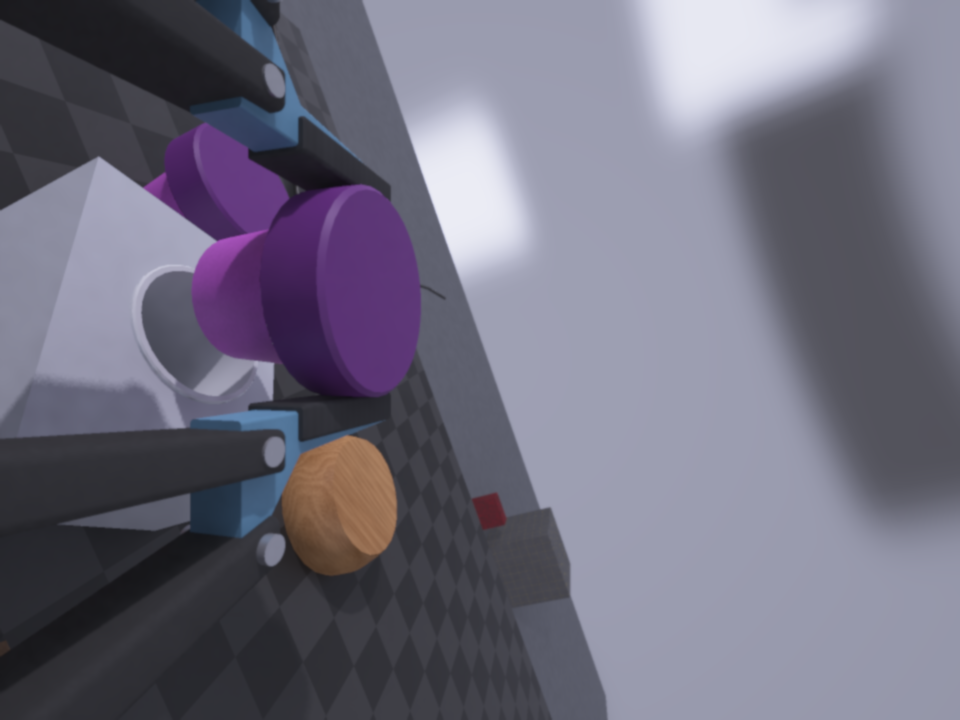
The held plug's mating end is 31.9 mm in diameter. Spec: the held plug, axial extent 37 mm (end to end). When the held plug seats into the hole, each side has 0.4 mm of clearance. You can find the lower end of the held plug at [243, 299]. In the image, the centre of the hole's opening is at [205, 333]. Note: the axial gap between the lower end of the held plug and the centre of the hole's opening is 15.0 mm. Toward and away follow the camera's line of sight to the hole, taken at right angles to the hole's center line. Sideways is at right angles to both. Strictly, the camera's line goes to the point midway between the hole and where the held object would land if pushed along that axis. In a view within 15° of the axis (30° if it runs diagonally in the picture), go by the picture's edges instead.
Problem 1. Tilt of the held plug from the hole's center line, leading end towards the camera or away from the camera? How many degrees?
Away, 7.6°
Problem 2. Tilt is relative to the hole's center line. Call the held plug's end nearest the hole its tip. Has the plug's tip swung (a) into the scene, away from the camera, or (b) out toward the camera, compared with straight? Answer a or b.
a
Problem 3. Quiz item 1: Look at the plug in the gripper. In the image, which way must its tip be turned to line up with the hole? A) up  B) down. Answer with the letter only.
B
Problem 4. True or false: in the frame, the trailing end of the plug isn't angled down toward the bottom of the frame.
False
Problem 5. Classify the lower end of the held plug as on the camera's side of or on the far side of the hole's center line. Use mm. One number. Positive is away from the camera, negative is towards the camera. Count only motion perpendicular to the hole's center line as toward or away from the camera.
-1.1
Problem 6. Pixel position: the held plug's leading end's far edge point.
[281, 287]
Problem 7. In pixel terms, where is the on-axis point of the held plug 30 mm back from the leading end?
[355, 294]
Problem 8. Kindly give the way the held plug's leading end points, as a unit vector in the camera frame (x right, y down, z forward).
[-0.96, 0.00, 0.27]
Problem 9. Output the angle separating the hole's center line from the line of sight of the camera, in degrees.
48.9°
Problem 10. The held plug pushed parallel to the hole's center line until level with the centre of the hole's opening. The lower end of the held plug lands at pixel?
[193, 319]
